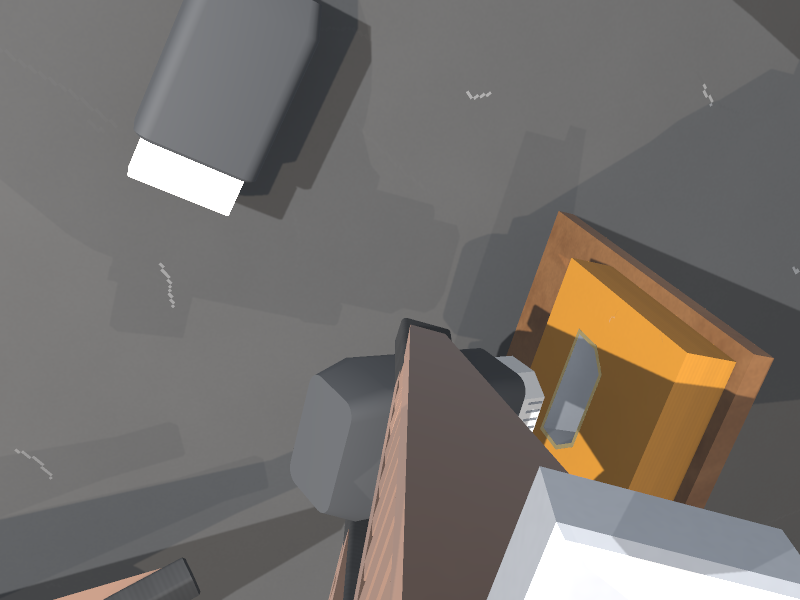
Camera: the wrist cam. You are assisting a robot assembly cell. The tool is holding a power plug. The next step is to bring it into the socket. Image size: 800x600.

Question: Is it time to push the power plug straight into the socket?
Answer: No. Tilt the power plug's rear end 11 degrees up in the image and 18 degrees away from the camera, pivoting on its tip. Shift the power plug 5.4 mm up in the image and 2.9 mm towards the camera. Then push it straight in.
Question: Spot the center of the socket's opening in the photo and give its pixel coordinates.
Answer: (572, 395)
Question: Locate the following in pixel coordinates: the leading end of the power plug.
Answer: (515, 415)
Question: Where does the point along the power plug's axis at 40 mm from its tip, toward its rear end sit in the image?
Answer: (338, 441)
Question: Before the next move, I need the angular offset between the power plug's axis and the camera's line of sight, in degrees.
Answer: 45 degrees
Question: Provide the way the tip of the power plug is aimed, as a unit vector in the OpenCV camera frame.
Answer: [0.79, -0.02, 0.62]
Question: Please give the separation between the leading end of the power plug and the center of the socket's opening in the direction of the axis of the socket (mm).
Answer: 9.8 mm
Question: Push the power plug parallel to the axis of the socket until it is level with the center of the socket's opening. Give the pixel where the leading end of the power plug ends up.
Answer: (561, 422)
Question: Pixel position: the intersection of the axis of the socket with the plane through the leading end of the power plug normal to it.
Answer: (527, 387)
